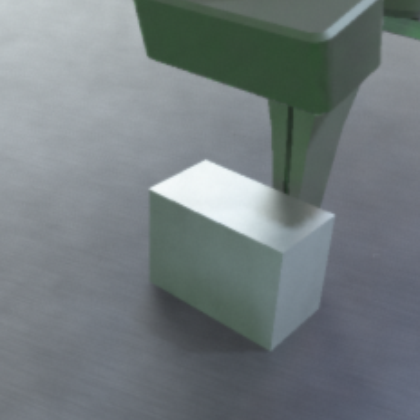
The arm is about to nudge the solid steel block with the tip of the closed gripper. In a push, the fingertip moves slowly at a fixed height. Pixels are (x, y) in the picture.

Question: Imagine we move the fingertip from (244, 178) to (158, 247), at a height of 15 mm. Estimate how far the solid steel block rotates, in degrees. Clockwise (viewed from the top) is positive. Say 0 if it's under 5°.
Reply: -48
